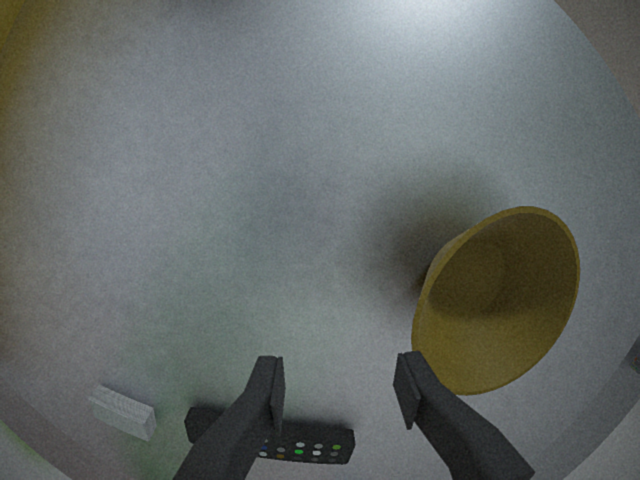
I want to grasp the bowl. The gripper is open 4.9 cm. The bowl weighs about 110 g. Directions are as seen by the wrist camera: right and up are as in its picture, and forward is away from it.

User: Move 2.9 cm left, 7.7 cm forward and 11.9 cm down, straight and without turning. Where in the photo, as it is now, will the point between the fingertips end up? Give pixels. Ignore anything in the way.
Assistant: (295, 454)

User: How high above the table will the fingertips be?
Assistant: 3.0 cm

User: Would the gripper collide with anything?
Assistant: No.
